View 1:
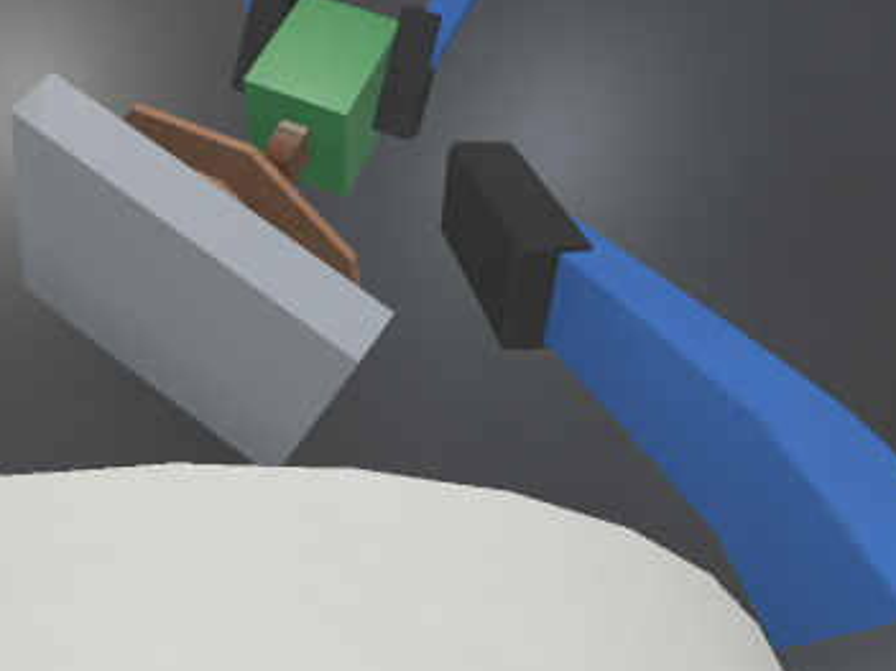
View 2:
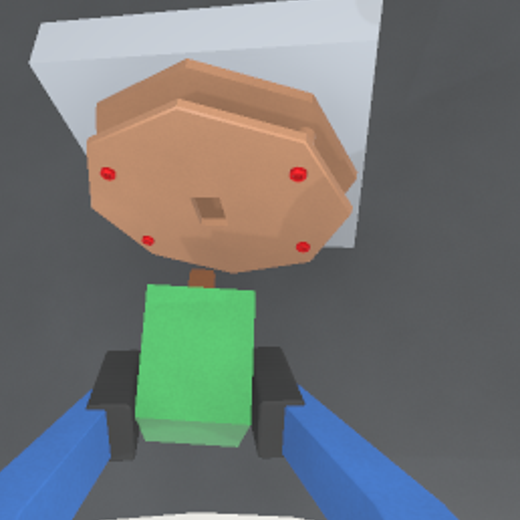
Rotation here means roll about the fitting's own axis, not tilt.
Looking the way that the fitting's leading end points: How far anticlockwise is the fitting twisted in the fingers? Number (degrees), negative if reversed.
-1
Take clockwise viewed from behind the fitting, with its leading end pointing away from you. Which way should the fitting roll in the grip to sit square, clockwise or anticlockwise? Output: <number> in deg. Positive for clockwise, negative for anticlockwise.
-1
